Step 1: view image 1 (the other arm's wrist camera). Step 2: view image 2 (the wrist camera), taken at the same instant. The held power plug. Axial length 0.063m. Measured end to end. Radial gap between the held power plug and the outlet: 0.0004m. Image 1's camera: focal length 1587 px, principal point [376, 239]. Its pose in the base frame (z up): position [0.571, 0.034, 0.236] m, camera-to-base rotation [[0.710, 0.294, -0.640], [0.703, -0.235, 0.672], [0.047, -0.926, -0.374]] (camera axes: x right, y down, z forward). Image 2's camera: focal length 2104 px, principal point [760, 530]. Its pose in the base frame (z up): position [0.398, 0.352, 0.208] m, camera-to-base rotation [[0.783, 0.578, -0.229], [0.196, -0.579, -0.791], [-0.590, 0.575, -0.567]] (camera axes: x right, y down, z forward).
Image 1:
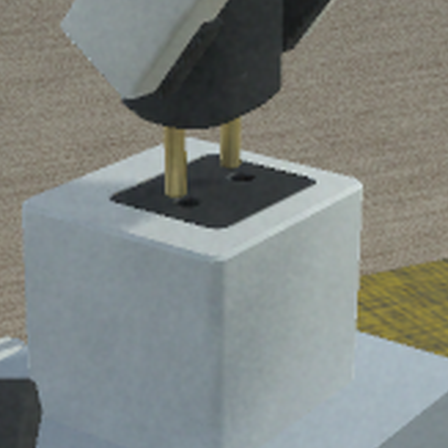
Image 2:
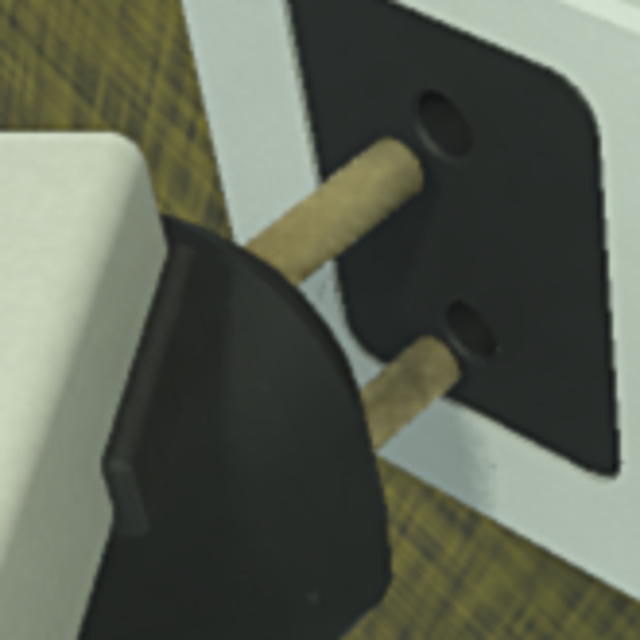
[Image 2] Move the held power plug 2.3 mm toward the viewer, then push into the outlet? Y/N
No. Swing the held power plug's rear end 2 degrees toward the top of the picture, pivoting on its tip. Then make that move, and guide it straight in.
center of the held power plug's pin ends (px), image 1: [204, 180]
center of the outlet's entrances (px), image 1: [214, 189]
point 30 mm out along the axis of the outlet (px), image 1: [216, 50]
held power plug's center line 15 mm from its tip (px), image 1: [203, 112]
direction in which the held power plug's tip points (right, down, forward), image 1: [-0.03, 0.91, 0.42]
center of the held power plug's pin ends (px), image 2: [424, 263]
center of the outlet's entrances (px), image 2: [455, 234]
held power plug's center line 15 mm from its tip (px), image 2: [283, 379]
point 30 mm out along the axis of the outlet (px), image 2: [153, 459]
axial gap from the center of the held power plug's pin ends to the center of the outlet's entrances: 2.3 mm
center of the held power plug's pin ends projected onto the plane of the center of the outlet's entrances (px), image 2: [444, 248]
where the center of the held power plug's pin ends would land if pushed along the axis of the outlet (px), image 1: [204, 190]
